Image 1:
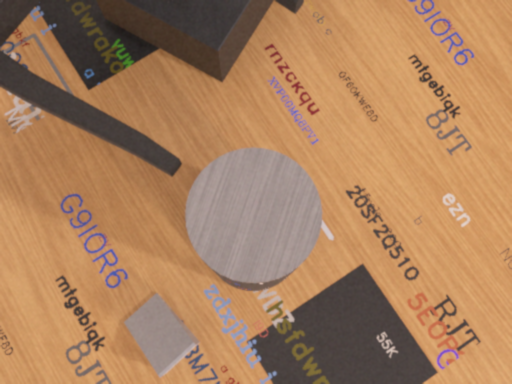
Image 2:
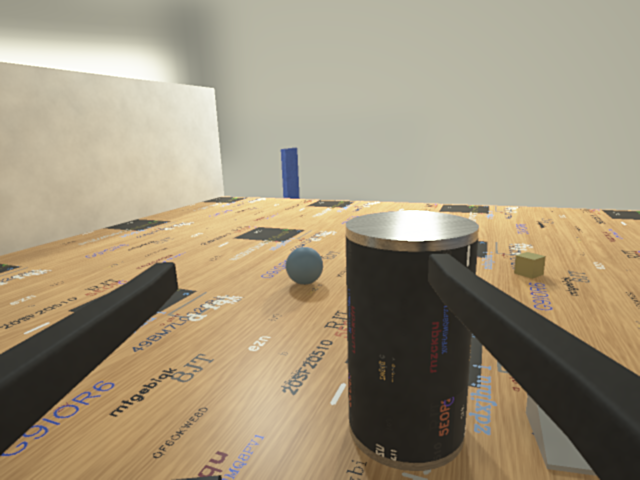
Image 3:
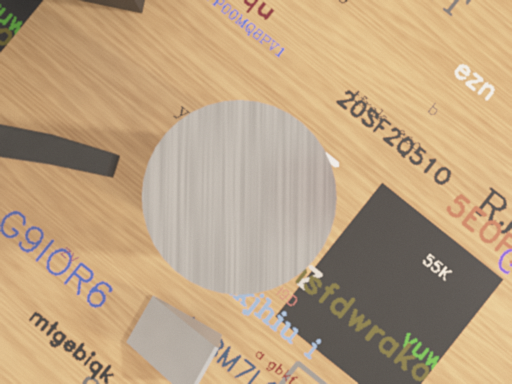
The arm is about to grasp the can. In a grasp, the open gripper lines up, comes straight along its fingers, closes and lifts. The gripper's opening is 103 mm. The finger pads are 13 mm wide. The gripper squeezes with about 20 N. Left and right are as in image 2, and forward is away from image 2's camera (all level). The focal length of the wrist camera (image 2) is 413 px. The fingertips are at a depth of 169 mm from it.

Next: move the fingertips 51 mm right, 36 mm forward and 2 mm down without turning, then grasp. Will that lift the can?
Yes.

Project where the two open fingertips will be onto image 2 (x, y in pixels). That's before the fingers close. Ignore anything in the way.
[303, 251] and [512, 245]

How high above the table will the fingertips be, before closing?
112 mm
